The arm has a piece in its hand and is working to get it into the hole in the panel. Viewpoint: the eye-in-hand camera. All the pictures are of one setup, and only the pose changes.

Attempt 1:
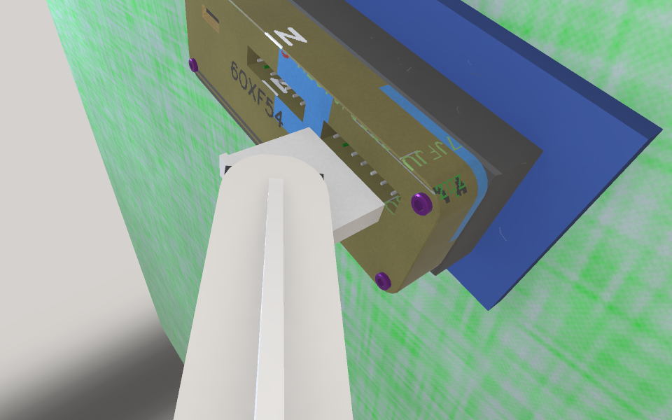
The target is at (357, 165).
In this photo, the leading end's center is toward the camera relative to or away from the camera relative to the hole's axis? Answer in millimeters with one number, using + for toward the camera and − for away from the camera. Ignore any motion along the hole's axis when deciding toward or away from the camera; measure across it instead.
0.0

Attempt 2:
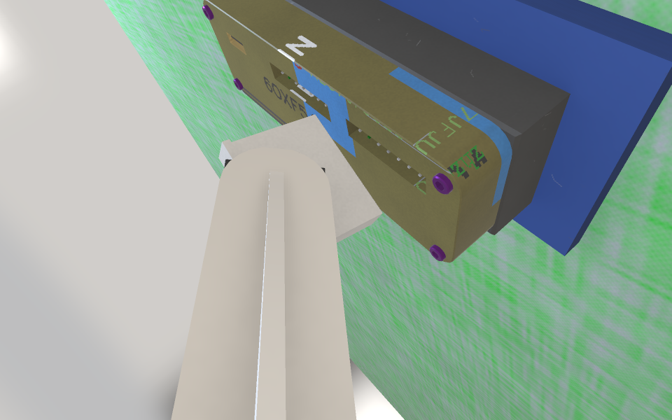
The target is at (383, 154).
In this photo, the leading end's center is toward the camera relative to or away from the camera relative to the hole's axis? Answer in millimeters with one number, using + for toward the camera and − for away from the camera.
6.1

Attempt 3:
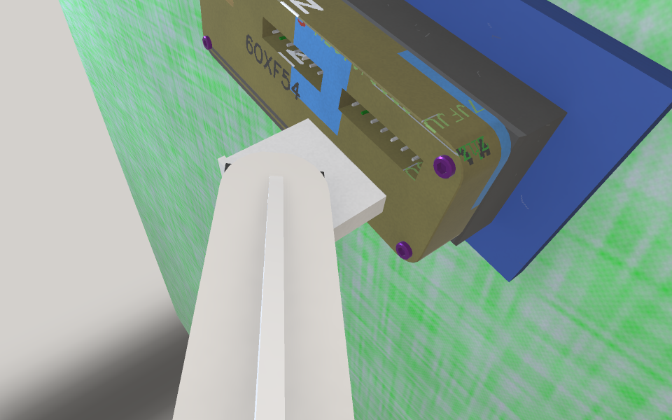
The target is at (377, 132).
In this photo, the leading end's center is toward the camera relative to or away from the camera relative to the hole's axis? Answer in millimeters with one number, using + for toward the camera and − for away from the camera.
-1.6

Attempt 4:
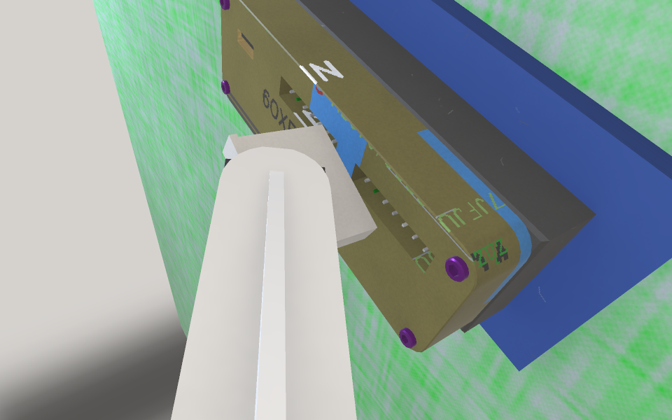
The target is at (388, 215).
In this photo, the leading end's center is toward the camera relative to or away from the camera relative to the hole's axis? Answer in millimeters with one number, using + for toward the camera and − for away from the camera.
-8.7

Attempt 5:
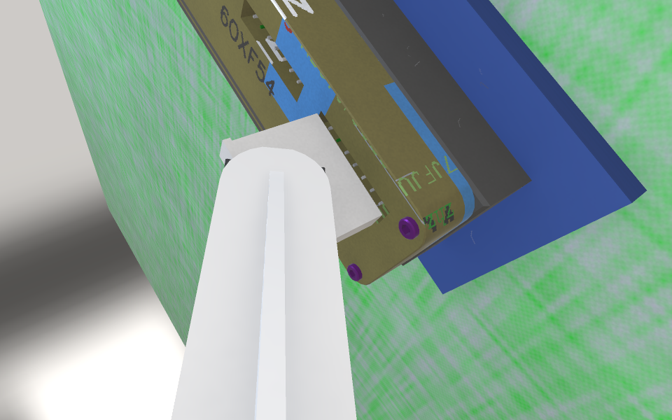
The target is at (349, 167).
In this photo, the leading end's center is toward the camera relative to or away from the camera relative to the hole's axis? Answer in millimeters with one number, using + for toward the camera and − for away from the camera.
0.2

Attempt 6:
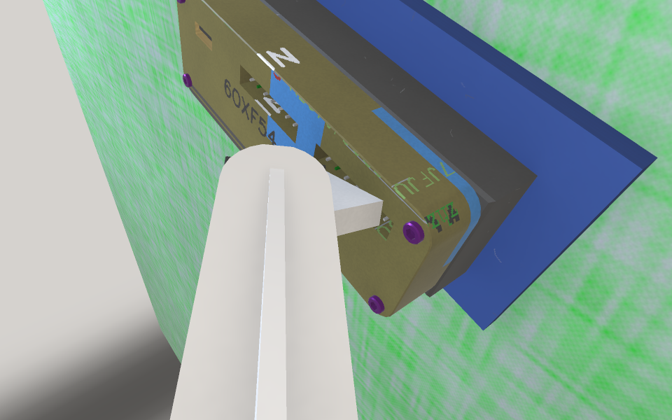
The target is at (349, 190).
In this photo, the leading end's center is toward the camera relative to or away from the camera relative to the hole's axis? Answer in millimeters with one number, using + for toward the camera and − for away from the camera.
-1.9

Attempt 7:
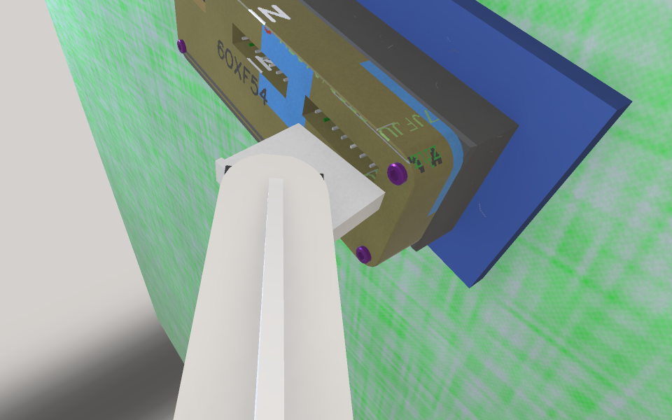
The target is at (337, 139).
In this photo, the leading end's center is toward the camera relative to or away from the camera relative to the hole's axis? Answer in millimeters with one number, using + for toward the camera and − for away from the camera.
2.6

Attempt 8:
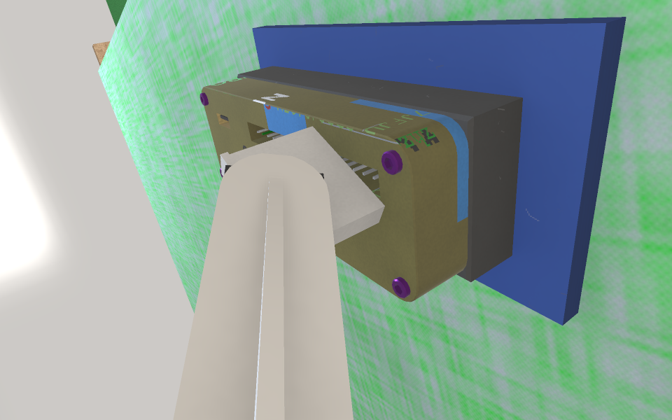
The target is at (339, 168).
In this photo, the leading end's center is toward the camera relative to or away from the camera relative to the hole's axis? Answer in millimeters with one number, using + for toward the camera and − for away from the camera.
3.5
